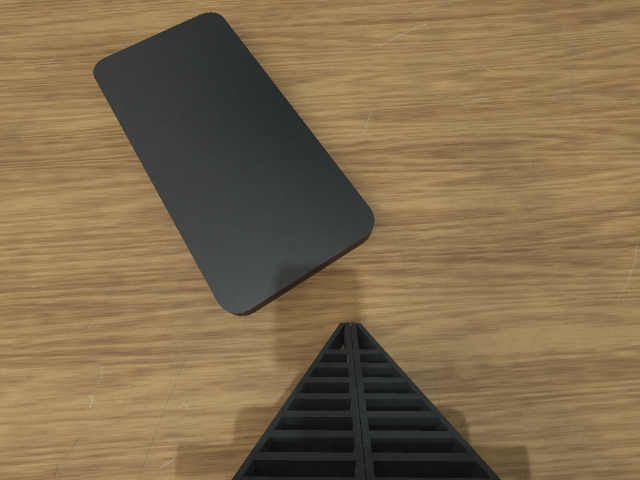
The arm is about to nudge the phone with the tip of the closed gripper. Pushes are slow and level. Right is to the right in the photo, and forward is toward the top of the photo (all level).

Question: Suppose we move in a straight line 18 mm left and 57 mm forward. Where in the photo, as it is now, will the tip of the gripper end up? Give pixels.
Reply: (305, 200)

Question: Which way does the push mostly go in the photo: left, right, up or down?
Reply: up

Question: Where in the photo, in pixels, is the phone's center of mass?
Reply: (224, 143)

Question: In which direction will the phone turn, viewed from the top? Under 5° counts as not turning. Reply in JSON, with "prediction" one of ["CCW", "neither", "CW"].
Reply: {"prediction": "CCW"}

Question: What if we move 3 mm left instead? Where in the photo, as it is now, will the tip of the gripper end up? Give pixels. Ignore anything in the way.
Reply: (342, 332)

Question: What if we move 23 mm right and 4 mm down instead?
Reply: (407, 333)
